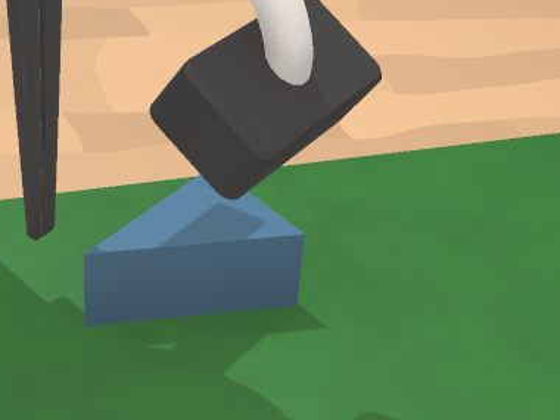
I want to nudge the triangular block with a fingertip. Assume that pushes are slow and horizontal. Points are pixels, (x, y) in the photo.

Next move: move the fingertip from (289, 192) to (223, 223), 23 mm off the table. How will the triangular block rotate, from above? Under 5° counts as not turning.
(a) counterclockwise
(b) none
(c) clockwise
b

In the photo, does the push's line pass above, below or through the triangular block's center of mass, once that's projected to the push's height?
Through it

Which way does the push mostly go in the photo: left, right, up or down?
left
